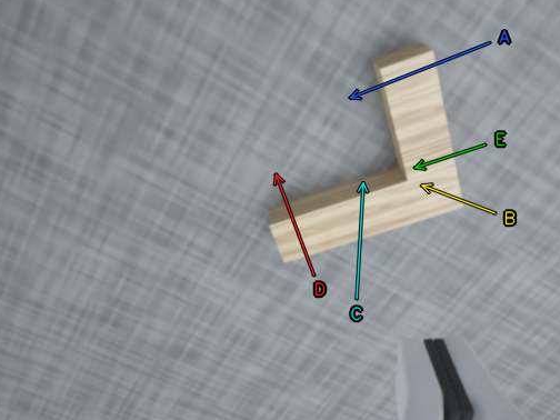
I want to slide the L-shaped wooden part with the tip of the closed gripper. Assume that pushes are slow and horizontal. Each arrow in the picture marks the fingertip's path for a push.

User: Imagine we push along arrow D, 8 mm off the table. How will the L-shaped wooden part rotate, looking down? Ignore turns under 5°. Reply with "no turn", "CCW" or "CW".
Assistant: CW
